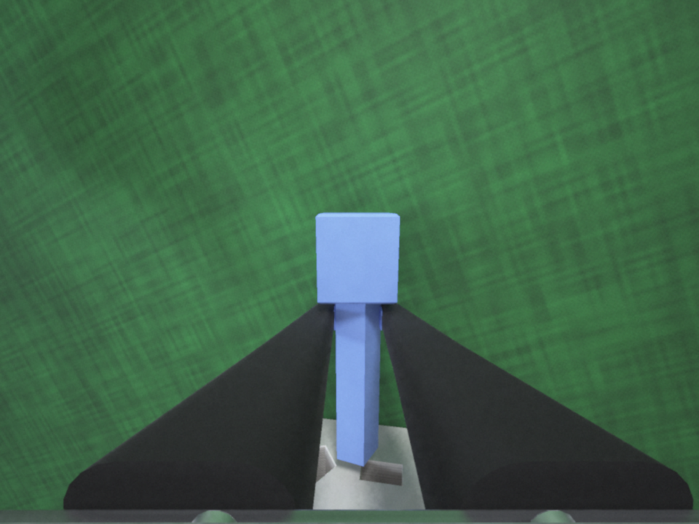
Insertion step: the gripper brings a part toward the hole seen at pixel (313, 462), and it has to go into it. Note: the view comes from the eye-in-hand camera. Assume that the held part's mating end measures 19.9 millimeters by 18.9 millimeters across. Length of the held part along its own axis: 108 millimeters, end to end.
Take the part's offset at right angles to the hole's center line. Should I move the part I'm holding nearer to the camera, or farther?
I should move it farther.
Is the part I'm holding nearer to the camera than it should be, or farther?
It's nearer than it should be.
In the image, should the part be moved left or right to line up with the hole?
Left
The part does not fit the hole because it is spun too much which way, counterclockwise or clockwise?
counterclockwise
